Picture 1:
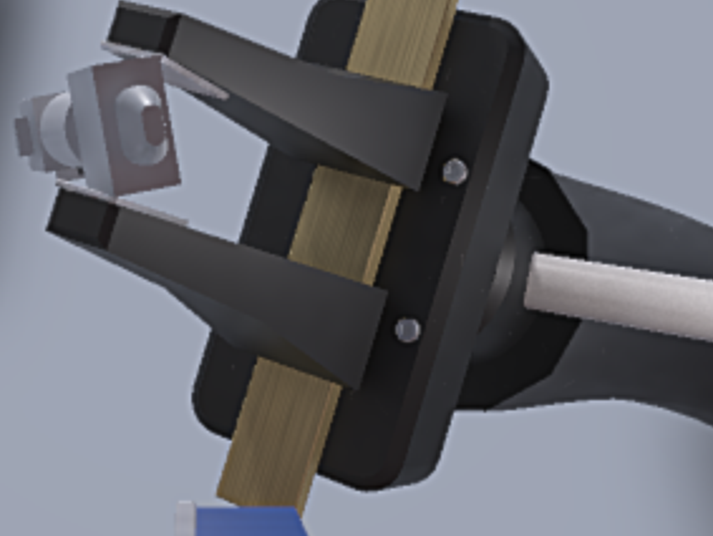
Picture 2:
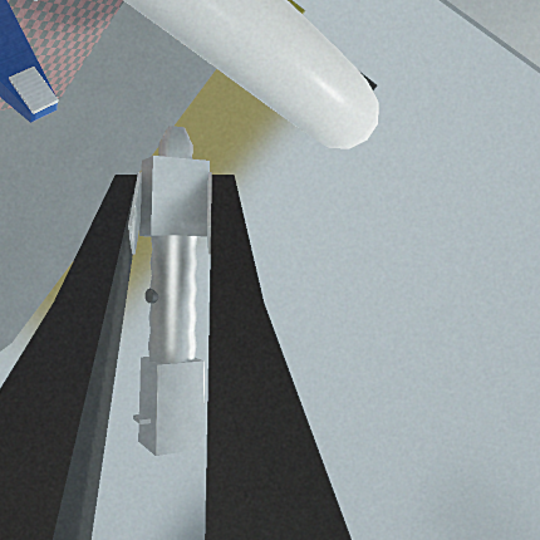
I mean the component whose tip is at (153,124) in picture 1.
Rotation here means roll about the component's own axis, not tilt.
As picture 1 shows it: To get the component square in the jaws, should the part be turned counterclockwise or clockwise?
Clockwise

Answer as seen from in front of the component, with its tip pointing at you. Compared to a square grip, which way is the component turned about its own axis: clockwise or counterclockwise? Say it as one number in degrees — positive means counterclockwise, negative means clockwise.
28.1
